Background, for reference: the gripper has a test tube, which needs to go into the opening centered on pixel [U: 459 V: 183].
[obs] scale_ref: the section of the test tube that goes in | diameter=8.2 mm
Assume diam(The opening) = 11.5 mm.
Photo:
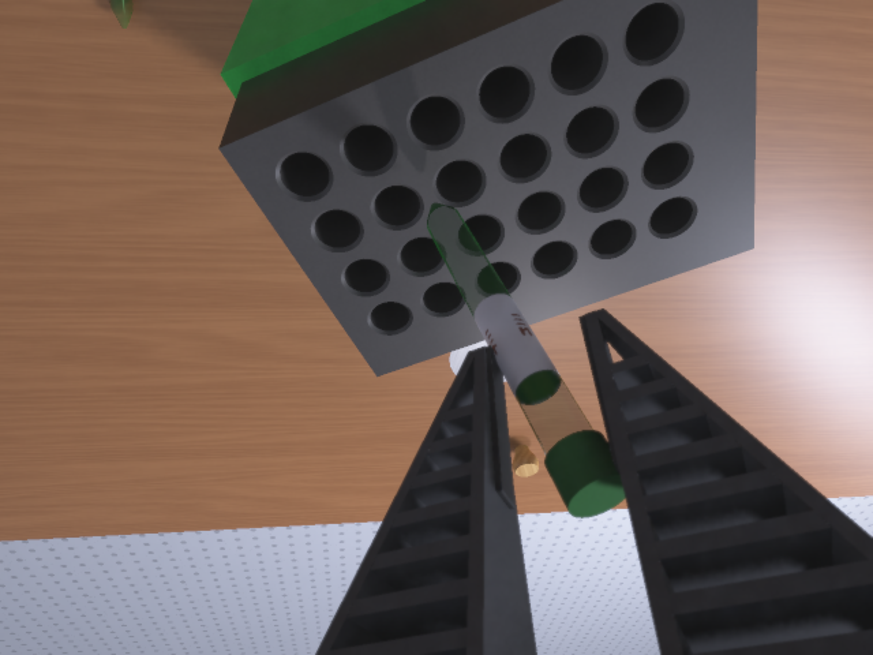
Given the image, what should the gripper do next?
Tilt the test tube's back end 10.4° to the left, pivoting on its tip. Move the test tube 0.007 m to the right. Then guide it straight in.
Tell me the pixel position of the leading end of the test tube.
(434, 206)
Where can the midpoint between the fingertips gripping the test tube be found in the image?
(538, 341)
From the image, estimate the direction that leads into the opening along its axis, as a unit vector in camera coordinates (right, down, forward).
[-0.11, -0.69, 0.72]
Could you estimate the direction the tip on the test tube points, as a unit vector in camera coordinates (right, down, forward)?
[-0.29, -0.64, 0.71]
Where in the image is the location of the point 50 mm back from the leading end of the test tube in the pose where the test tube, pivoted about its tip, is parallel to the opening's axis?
(462, 354)
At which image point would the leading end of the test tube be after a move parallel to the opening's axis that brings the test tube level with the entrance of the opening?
(432, 193)
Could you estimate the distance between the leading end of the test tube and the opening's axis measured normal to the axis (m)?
0.007 m
